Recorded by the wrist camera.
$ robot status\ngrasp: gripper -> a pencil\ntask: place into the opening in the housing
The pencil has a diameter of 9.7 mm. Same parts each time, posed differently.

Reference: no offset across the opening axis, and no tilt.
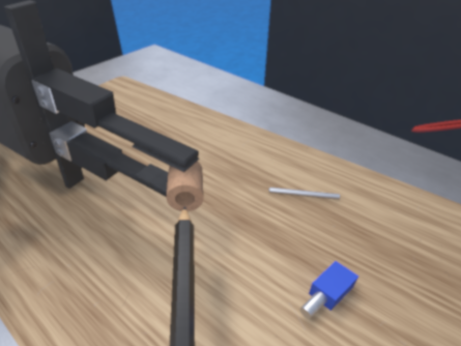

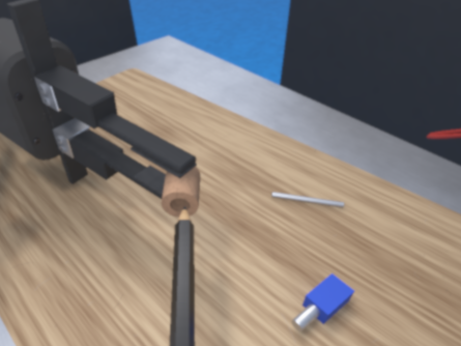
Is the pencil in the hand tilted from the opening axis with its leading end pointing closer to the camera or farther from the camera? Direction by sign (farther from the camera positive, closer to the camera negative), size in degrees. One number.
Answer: 2
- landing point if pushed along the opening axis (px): [185, 203]
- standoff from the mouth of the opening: 2.4 mm
